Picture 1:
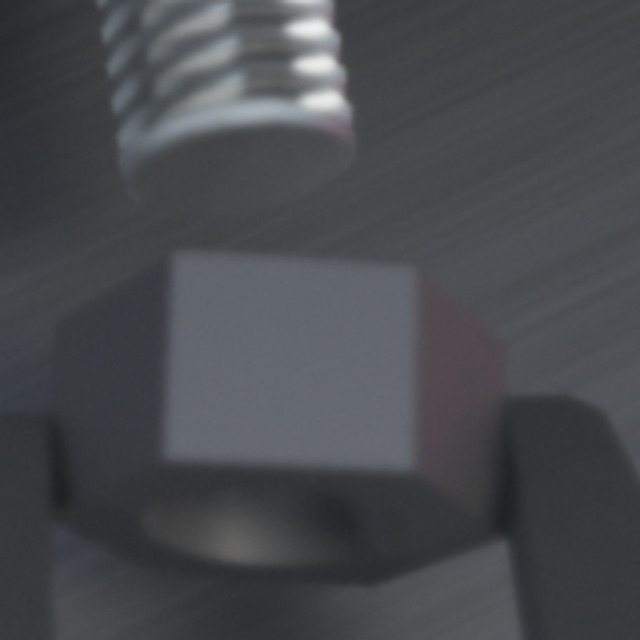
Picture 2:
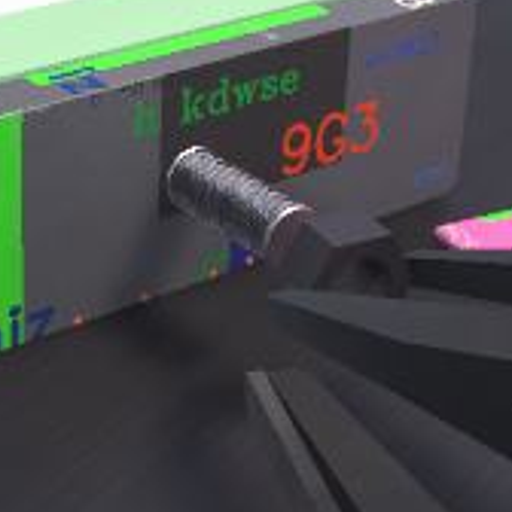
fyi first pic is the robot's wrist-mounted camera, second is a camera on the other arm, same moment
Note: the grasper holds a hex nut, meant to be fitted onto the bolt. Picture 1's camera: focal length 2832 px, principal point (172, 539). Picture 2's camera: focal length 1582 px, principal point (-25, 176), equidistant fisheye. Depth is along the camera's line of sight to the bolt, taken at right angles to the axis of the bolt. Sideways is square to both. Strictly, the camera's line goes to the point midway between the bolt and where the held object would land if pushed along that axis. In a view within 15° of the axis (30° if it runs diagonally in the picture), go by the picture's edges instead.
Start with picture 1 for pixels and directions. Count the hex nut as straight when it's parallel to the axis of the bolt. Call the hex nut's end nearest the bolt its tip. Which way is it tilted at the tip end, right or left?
right
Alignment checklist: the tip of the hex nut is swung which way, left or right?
right
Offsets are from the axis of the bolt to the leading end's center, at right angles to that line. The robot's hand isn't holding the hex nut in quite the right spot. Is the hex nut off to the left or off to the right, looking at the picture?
It's off to the right.
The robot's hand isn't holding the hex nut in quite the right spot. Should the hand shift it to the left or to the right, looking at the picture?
It should shift it to the left.
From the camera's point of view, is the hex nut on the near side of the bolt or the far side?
The far side.
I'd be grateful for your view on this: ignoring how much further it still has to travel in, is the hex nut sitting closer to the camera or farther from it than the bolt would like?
farther
